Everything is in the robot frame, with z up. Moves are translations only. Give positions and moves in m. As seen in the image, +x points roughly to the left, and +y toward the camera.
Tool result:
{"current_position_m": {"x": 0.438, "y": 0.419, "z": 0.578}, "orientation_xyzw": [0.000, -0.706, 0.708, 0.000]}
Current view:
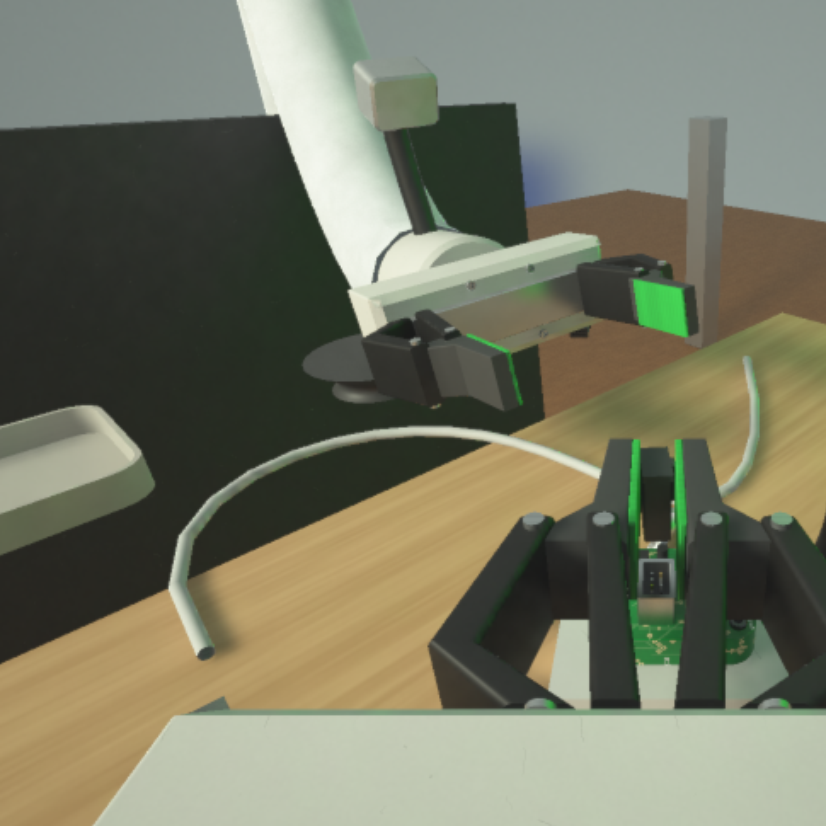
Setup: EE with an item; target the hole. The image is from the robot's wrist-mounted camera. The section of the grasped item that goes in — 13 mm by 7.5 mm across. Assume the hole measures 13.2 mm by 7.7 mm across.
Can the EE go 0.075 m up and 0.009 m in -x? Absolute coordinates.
{"x": 0.429, "y": 0.419, "z": 0.653}
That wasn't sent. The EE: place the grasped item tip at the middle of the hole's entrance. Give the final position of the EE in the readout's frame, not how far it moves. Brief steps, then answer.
Now at {"x": 0.438, "y": 0.419, "z": 0.578}
Move by {"x": 0.000, "y": 0.008, "z": -0.011}
x: 0.438 + 0.000 = 0.438
y: 0.419 + 0.008 = 0.427
z: 0.578 - 0.011 = 0.567
So: {"x": 0.438, "y": 0.427, "z": 0.567}
